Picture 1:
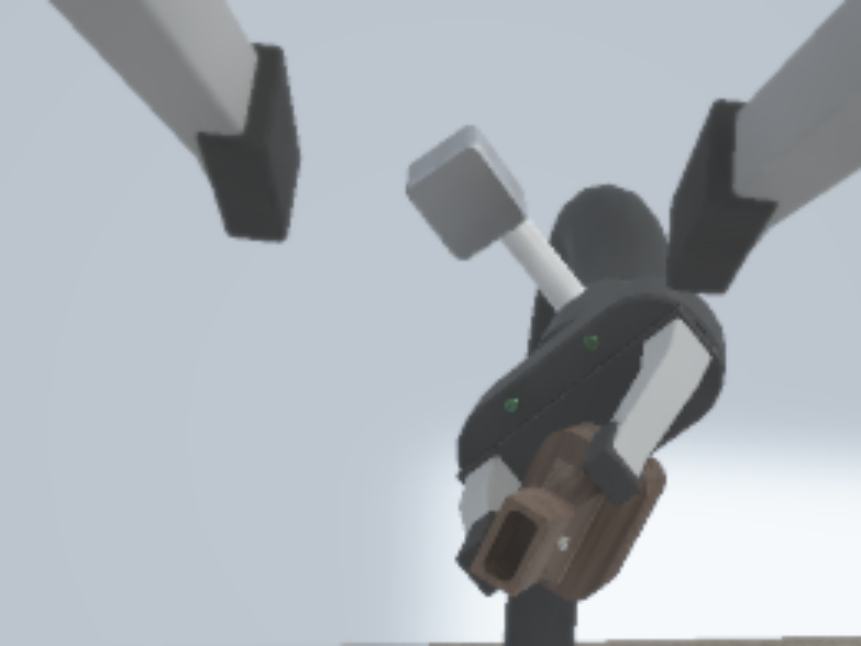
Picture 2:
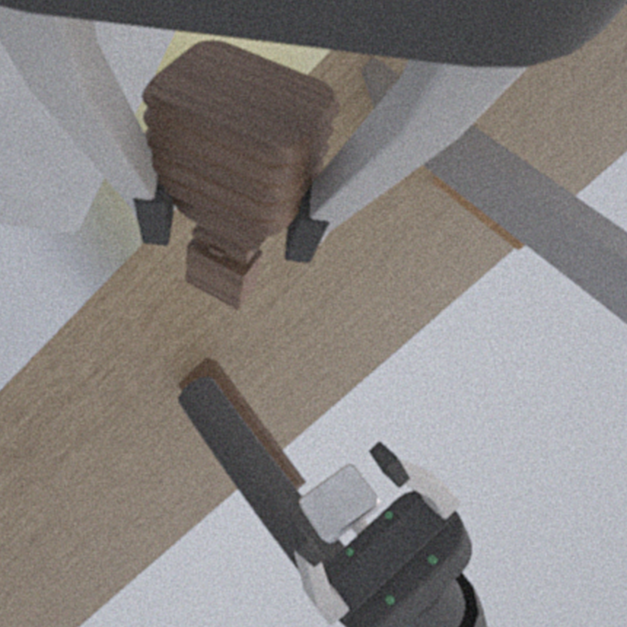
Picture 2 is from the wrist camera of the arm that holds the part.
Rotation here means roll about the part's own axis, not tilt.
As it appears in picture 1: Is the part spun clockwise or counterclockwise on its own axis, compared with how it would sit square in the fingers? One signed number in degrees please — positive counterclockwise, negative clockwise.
25.8
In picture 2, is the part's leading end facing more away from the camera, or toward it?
Away
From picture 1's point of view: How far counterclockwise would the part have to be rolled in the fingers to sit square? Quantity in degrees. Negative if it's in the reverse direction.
-25.8
